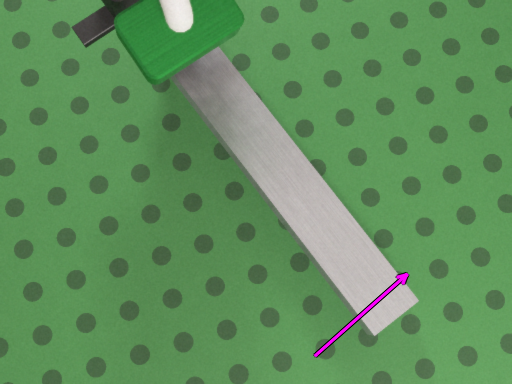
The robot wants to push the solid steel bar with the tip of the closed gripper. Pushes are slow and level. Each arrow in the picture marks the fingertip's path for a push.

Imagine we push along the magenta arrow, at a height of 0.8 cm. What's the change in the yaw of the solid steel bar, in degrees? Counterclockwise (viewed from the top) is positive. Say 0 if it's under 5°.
19

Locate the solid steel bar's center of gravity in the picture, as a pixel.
[287, 182]
